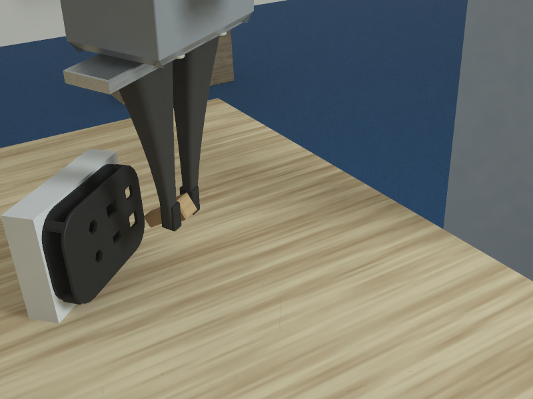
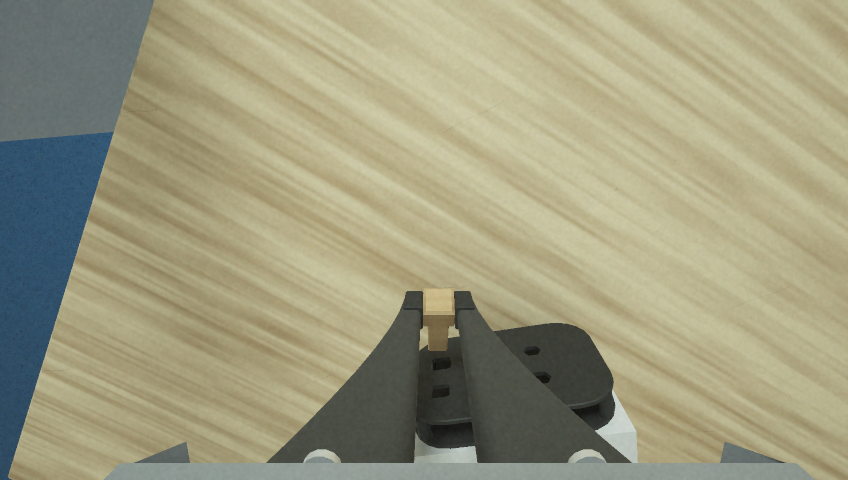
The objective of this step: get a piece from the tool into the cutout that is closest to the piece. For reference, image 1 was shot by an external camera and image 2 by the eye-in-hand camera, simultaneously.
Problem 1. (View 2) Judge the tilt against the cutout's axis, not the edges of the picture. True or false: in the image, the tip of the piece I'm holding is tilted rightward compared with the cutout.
False
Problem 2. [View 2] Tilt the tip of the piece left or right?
Right
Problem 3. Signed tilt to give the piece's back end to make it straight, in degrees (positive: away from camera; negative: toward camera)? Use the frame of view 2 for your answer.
+31.1°
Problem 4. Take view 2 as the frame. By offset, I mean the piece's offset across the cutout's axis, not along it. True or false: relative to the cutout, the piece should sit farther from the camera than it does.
True
